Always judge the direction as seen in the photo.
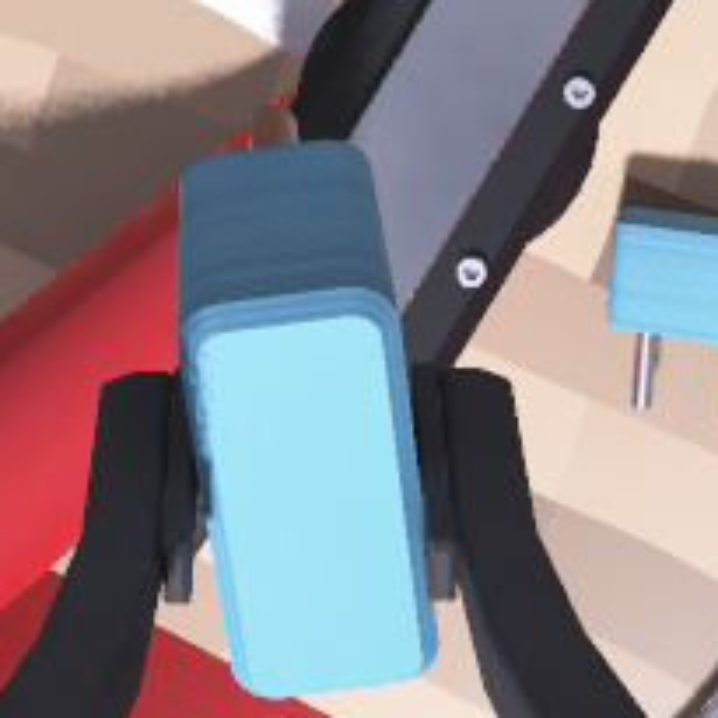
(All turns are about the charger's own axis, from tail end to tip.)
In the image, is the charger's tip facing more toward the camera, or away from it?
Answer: Away
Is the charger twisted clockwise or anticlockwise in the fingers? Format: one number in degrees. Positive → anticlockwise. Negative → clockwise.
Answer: 6
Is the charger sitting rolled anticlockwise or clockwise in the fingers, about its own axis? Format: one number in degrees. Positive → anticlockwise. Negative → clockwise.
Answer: 6
